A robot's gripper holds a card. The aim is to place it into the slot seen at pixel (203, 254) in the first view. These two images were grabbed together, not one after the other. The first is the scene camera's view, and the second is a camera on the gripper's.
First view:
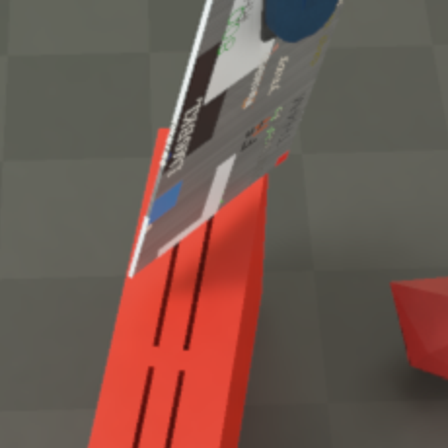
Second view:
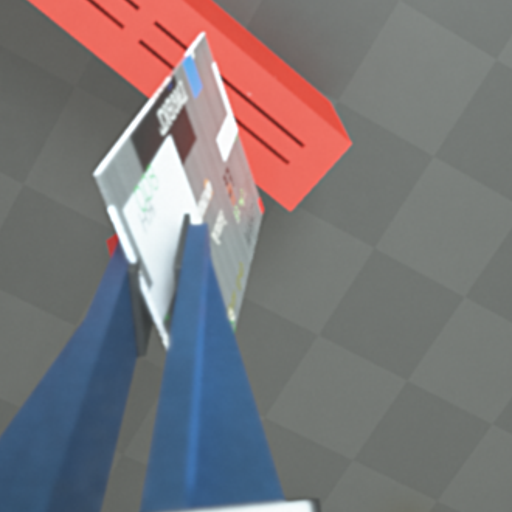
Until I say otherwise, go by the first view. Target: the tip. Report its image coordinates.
(210,215)

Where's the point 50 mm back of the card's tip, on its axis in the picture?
(260,65)

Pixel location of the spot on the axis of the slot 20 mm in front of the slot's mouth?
(204,196)

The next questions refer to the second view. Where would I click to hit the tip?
(234,125)

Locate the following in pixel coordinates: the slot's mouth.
(215,103)

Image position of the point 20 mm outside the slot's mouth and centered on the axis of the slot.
(211,119)

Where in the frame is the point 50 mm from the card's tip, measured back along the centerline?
(198,212)

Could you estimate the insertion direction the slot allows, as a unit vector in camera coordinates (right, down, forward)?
[-0.05, -0.23, 0.97]

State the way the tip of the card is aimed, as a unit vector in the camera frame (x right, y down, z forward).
[0.08, -0.37, 0.92]

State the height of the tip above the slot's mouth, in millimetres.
5 mm

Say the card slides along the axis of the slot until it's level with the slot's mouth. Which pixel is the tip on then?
(234,120)

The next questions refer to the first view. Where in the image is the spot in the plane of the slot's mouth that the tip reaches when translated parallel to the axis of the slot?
(210,230)

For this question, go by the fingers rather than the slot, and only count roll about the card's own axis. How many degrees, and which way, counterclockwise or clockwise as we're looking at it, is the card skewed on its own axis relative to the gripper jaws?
14 degrees counterclockwise

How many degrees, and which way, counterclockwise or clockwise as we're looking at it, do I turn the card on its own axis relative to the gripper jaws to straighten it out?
14 degrees clockwise

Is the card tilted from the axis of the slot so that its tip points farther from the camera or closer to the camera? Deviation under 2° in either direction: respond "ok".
ok

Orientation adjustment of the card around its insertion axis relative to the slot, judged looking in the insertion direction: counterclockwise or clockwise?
counterclockwise

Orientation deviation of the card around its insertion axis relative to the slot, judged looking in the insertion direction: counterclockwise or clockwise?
clockwise

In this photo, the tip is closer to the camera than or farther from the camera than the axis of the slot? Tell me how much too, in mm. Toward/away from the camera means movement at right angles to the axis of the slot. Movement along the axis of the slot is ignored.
farther, 7 mm

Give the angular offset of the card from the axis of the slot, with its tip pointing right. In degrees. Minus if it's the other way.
-11

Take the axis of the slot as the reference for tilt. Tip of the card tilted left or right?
Left
